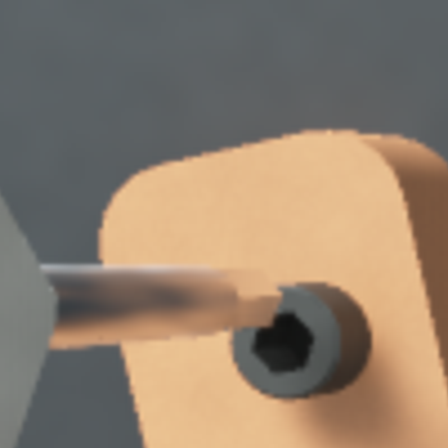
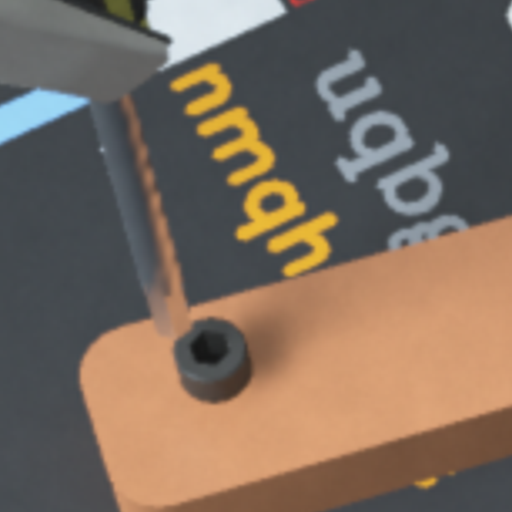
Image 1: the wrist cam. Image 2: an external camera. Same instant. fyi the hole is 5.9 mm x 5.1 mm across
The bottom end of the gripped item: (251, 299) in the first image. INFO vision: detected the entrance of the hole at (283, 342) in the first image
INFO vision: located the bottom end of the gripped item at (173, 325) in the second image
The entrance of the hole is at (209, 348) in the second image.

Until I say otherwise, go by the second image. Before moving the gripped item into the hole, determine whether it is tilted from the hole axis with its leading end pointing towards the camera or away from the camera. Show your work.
If it were straight, the gripped item would be seen about 30° from end-on
It's seen about 37° from end-on
Its tail end leans 37 - 30 = 7° away from the camera, so its leading end points towards the camera
So: towards
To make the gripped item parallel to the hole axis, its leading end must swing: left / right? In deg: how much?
0°
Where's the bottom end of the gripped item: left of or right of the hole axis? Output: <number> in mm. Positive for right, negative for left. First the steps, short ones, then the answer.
Leading end at (173, 325), hole at (209, 348)
Gap along the axis ≈ 6.4 mm
Pushed straight in, it lands at (180, 348)
Its miss has a component of 28.6 px left
Scale that way ≈ 7.46 px/mm
Offset = 28.6 / 7.46 = 3.8 mm
So: -3.8
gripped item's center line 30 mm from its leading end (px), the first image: (90, 306)
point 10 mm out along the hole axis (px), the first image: (226, 349)
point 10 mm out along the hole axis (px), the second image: (200, 311)
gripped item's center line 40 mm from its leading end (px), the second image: (122, 139)
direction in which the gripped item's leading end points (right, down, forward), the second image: [-0.03, 0.51, 0.86]
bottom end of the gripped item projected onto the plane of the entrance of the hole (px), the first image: (286, 296)
